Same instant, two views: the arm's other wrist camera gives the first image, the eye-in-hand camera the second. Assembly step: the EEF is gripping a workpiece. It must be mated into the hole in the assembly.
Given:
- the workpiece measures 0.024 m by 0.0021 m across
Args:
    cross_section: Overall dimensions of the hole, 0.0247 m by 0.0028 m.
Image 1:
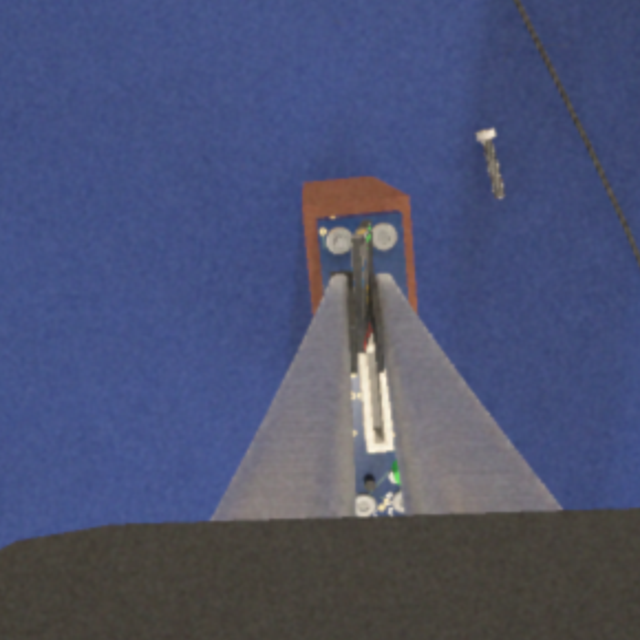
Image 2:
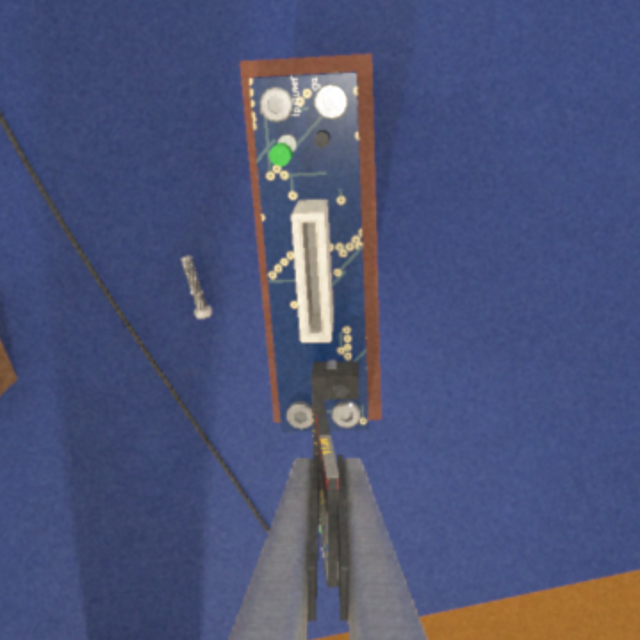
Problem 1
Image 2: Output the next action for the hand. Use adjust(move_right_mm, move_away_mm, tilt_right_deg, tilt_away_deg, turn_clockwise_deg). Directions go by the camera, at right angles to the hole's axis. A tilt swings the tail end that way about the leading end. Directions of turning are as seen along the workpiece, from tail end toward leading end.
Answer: adjust(-6.1, -34.1, -8, 2, -3)
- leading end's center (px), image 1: (369, 269)
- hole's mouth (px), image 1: (376, 398)
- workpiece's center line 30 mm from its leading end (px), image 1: (359, 294)
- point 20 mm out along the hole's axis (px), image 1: (383, 425)
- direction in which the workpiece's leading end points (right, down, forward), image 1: [0.11, -0.22, 0.97]
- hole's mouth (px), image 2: (312, 280)
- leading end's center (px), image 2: (317, 438)
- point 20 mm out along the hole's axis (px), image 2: (304, 314)
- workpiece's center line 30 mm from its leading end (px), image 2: (331, 527)
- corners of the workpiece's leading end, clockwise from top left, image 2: (311, 389), (321, 389), (322, 483), (313, 483)
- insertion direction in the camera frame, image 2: [0.04, -0.37, 0.93]
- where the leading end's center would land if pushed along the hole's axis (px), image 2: (318, 423)
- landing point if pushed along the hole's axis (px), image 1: (367, 265)
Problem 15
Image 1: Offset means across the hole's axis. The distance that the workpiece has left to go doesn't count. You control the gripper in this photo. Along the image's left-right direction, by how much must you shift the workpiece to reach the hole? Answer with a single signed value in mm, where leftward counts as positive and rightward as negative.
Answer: -3 mm
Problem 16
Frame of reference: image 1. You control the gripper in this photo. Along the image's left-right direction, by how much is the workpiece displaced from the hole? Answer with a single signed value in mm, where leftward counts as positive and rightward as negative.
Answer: +3 mm
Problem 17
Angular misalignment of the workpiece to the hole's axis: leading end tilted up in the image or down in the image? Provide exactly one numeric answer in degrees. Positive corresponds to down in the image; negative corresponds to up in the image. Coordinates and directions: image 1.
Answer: -1
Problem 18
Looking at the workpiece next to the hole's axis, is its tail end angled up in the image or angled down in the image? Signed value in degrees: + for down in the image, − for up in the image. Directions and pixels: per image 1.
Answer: +1
